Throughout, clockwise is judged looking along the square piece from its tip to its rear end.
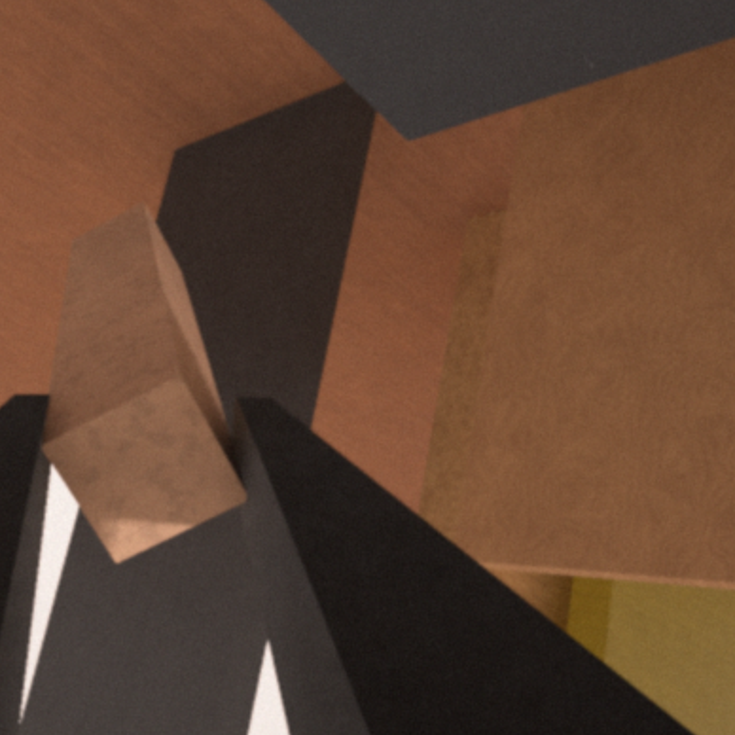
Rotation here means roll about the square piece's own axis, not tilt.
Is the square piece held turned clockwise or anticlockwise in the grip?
clockwise
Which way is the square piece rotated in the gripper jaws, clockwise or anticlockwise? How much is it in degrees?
30° clockwise
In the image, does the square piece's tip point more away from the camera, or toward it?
away
